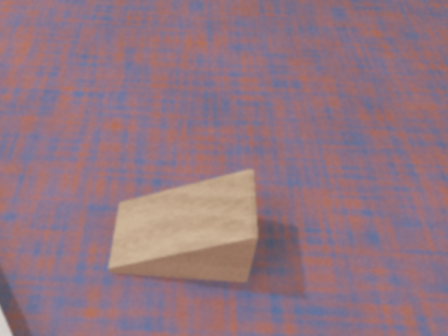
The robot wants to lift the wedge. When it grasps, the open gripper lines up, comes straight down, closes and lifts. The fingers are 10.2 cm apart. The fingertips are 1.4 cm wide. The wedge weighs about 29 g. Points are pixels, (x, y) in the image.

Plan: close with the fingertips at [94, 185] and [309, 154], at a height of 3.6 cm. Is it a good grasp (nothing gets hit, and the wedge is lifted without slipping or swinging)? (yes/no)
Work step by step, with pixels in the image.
Way in: clear.
Between the pads: nothing. They close 0.6 cm short of it.
Answer: no
